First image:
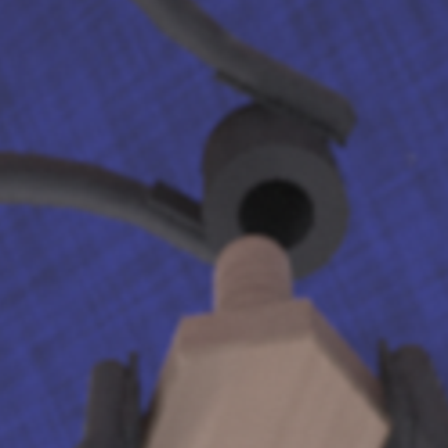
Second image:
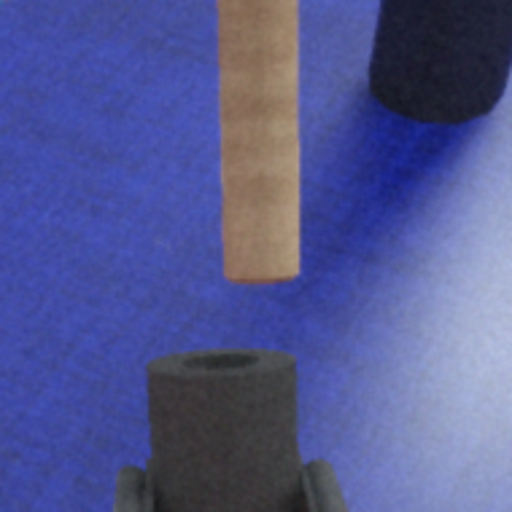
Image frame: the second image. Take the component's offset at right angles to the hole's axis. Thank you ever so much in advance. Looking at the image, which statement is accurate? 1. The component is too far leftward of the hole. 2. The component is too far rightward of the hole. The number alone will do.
2

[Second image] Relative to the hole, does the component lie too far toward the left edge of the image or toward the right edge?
It lies too far toward the right edge.
